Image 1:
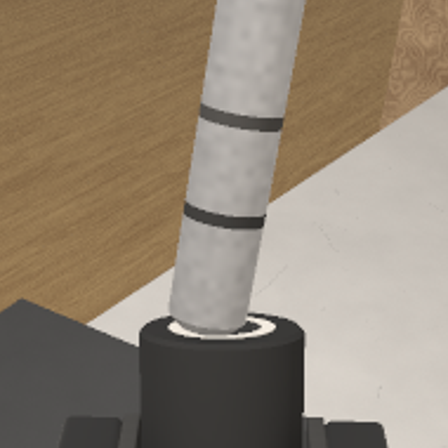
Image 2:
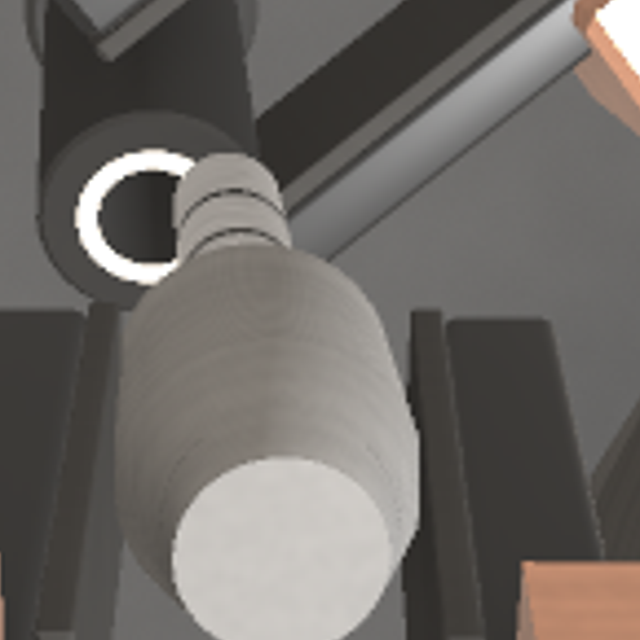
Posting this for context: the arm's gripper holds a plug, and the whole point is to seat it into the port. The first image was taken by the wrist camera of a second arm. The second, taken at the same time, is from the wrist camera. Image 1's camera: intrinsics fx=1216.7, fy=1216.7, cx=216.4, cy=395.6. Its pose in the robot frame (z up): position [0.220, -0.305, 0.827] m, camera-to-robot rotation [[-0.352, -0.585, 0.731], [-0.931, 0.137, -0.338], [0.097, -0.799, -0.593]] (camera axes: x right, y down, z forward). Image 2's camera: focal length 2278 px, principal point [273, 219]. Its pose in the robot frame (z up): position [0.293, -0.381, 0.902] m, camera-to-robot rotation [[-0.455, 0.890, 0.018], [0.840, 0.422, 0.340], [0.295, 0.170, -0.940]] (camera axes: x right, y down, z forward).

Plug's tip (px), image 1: [205, 326]
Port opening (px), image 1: [221, 326]
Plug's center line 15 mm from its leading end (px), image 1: [237, 141]
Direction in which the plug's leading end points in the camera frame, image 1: [-0.16, 0.91, 0.37]
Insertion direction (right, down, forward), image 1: [0.00, 0.96, 0.27]
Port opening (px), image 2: [152, 217]
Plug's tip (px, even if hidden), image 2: [226, 199]
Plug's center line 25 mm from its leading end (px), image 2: [247, 338]
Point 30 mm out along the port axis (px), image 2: [167, 503]
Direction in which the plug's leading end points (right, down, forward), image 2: [-0.06, -0.28, 0.96]
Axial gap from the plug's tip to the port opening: 1 mm
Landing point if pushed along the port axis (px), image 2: [225, 191]
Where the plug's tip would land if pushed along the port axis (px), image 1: [205, 338]

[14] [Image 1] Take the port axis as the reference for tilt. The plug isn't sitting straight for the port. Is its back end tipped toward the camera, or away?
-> Toward

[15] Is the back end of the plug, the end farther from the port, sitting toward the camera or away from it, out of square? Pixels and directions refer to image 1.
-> Toward the camera

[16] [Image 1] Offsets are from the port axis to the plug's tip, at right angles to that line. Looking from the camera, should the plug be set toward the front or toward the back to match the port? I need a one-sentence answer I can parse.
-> It should be set toward the back.

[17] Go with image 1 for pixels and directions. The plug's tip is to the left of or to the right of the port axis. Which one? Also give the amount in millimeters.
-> 1 mm left

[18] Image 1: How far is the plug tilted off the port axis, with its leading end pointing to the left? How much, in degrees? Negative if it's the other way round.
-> 10

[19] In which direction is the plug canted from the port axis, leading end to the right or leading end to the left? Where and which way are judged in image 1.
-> Left

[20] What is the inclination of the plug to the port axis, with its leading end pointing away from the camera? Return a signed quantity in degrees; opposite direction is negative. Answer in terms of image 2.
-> 12
